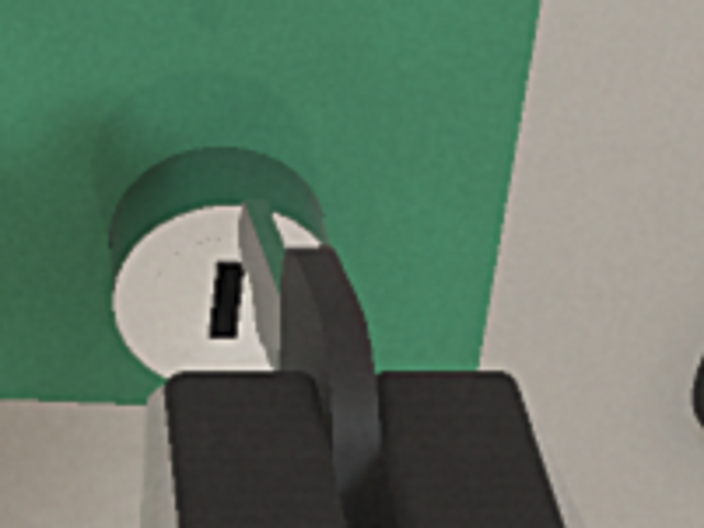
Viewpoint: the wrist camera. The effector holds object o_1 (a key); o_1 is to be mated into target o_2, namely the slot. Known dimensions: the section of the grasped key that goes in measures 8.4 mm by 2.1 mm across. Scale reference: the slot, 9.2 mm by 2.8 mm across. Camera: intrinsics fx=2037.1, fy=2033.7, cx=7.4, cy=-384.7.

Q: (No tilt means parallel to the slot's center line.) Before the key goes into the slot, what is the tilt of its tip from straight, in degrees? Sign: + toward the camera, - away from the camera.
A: -16°

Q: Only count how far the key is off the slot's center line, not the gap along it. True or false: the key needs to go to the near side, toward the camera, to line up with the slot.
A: False

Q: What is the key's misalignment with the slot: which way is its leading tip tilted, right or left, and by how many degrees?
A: Left, 4 degrees
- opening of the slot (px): [226, 300]
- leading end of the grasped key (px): [250, 233]
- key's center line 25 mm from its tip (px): [292, 348]
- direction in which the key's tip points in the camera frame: [-0.02, -0.06, 1.00]
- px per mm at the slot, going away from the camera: 8.5
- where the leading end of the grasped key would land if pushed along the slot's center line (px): [244, 200]
